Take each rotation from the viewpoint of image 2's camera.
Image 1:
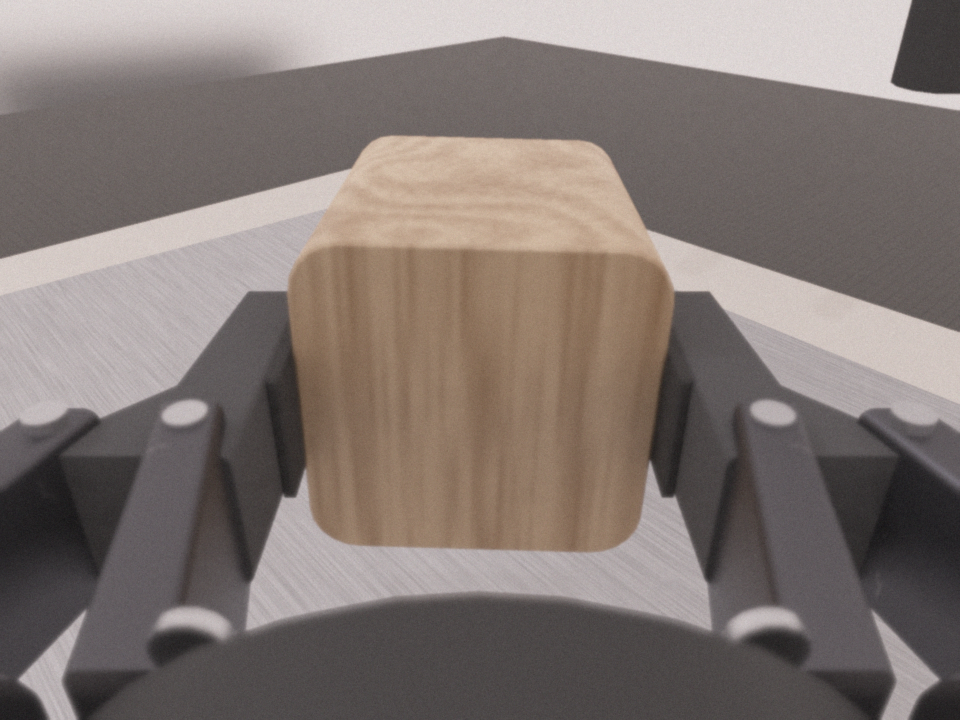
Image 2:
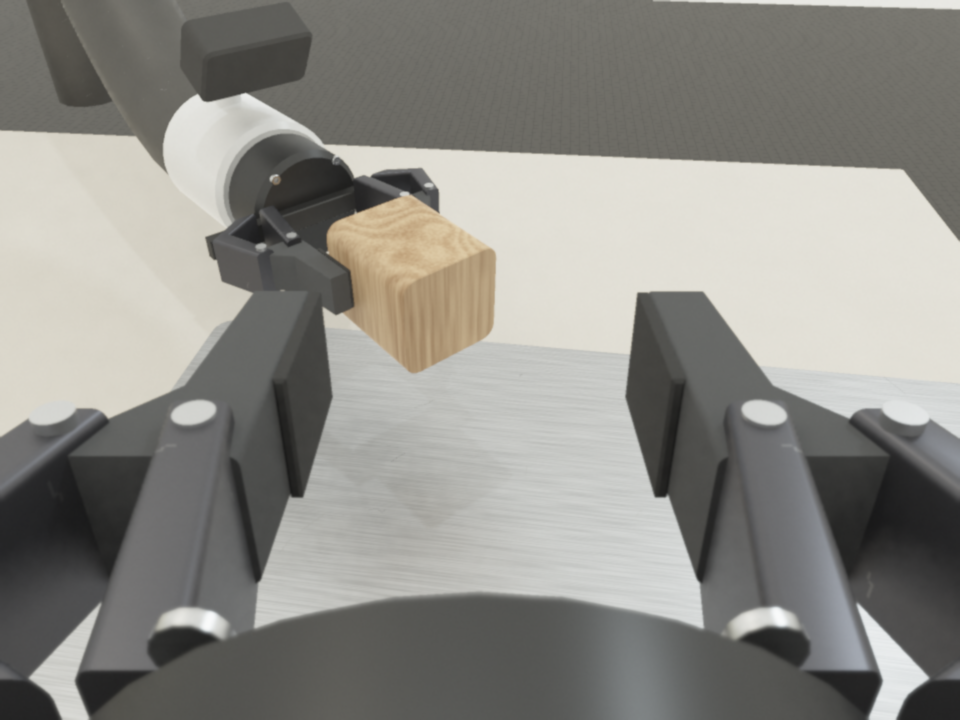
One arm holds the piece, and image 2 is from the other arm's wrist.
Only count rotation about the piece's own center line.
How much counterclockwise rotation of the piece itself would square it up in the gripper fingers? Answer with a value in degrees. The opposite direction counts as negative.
-1
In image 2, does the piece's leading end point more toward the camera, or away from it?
toward
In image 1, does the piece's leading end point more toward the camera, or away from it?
away
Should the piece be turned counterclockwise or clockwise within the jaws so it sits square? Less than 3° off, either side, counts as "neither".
neither
